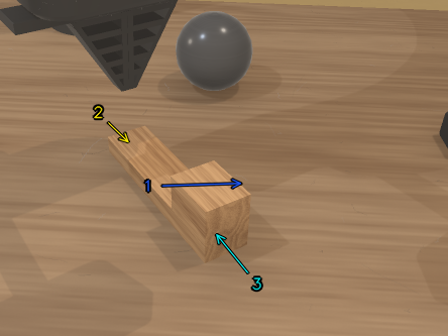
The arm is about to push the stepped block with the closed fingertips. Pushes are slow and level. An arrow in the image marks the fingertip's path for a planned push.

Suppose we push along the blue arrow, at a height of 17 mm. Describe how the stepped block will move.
It slides along with almost no turn.
